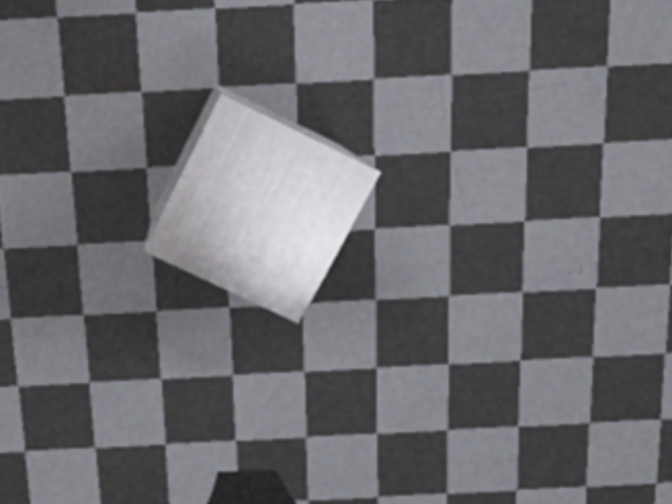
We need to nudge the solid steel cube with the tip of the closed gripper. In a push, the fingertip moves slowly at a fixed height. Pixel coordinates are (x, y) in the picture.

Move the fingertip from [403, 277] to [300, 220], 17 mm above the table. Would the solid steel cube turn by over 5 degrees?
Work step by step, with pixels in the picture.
In the picture, it goes mostly left.
The center of mass is at [253, 192].
The push's line passes through the center of mass.
Pushing left, through the center of mass, slides it with almost no turn.
Answer: No.
